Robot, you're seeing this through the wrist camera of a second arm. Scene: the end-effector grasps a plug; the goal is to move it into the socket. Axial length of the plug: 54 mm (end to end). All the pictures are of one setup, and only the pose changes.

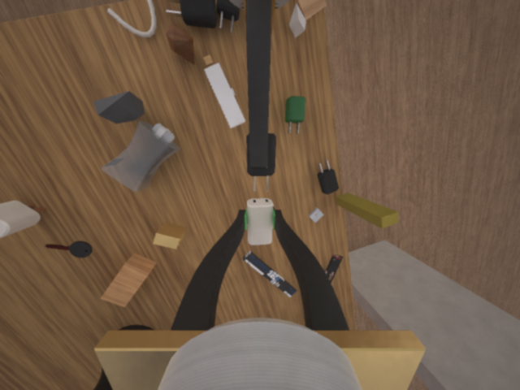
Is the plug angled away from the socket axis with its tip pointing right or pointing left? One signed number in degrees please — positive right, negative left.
0
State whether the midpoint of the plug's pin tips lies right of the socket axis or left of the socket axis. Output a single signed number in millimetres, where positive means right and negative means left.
0.0
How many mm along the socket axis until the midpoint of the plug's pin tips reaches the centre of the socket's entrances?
11.4 mm

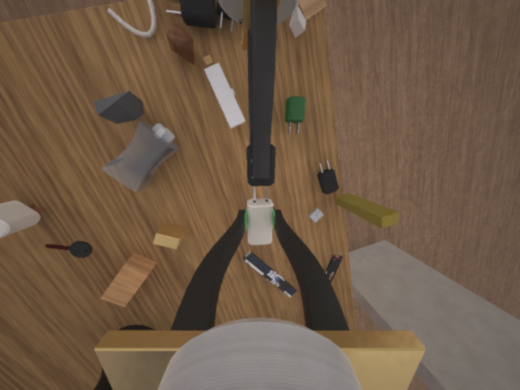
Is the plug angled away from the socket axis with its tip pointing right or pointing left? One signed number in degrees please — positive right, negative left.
0
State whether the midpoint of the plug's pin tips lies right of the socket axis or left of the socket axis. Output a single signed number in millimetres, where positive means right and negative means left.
0.0
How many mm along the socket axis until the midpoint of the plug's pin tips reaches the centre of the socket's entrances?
1.5 mm

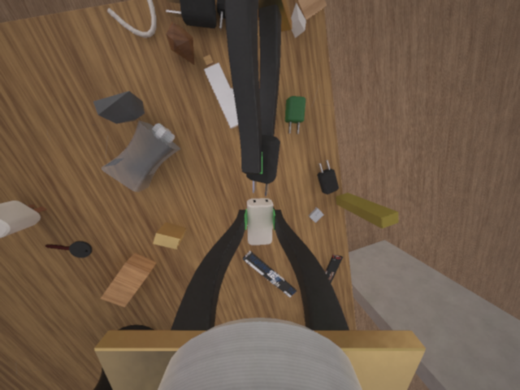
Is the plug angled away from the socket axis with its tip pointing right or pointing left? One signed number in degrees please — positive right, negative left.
-2
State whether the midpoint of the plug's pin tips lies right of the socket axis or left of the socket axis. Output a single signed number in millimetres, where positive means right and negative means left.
-0.3
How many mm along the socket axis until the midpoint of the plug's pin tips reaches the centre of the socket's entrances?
10.1 mm

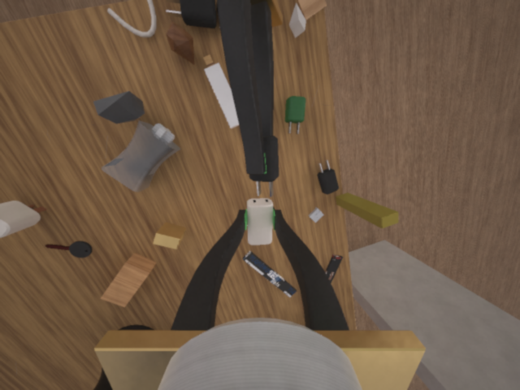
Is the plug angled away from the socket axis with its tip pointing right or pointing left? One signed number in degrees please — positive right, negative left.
5
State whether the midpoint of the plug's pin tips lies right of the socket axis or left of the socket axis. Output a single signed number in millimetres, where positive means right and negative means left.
4.8
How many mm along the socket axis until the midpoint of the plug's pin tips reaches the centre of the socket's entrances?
8.6 mm

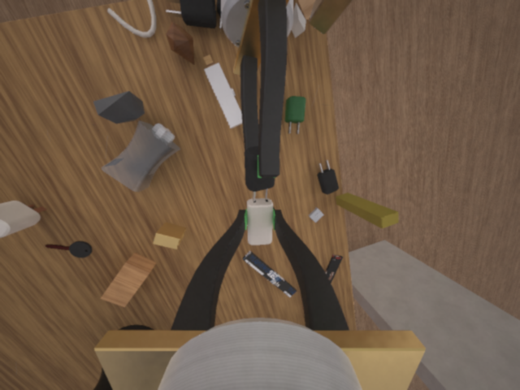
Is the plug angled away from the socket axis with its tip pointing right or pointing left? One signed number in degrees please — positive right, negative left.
-2
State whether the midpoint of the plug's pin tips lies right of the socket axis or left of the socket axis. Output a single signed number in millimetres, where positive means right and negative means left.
-1.5
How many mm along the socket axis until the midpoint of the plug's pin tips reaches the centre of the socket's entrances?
2.8 mm

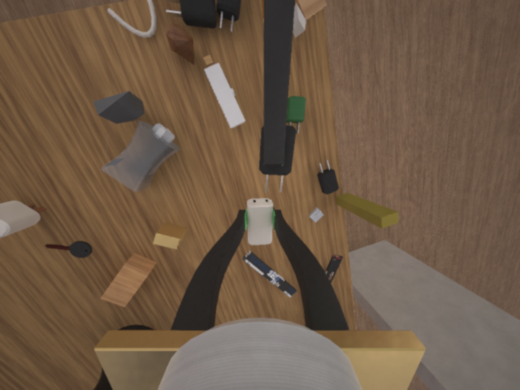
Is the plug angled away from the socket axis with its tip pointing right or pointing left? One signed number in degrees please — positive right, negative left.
-3
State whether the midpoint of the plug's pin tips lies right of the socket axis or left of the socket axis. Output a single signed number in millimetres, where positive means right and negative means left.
11.4
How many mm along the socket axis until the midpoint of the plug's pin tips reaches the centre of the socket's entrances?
17.1 mm

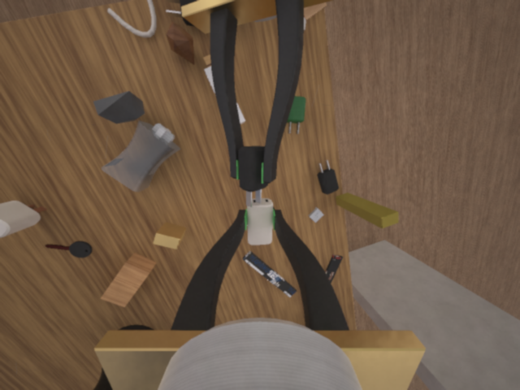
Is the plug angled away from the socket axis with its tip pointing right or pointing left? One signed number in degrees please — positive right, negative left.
-1
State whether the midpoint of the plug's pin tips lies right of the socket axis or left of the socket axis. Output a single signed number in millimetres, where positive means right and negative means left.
-6.9
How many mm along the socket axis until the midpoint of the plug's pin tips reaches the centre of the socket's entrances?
0.3 mm

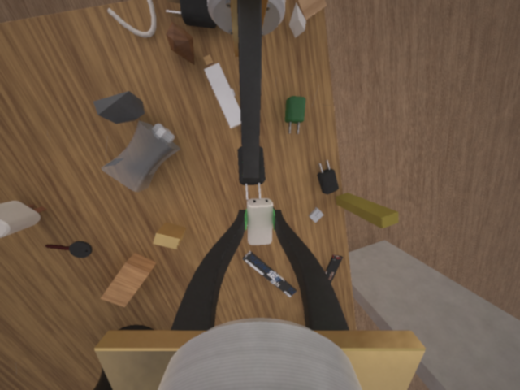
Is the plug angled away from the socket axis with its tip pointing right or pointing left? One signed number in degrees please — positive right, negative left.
4
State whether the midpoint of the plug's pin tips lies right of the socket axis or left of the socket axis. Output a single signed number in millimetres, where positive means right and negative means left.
-7.2
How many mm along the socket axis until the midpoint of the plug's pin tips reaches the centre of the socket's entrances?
3.3 mm
